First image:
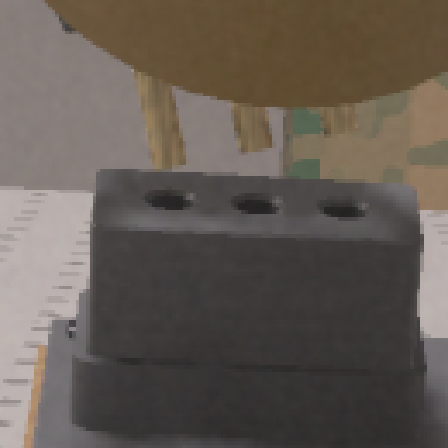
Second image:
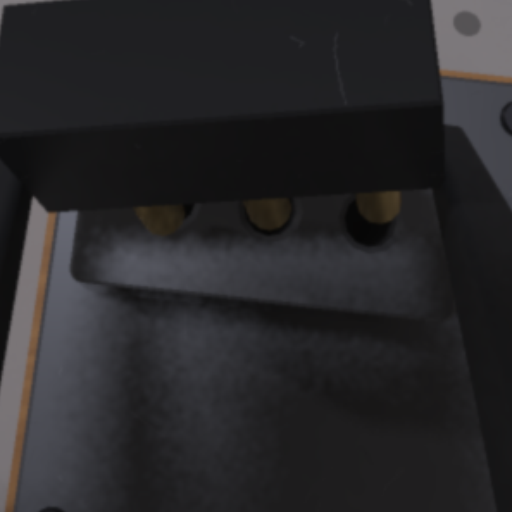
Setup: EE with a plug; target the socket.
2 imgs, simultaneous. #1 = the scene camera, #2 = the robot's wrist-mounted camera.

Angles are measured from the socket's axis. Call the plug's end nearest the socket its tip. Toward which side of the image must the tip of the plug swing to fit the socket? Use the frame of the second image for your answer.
Left
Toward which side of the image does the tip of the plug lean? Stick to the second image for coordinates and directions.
Right
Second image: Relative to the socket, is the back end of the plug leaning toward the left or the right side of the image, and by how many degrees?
Toward the left side, 12 degrees
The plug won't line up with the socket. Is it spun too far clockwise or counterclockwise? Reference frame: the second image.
It's spun 7° too far counterclockwise.
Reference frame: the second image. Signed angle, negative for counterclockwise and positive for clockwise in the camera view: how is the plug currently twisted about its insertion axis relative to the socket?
-7°
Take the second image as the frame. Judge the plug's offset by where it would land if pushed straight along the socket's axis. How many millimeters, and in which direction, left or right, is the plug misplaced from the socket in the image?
0.6 mm, left
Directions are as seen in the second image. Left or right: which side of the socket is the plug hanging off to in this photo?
left
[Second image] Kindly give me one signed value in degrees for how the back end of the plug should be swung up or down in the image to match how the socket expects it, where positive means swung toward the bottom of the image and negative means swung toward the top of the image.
+20°
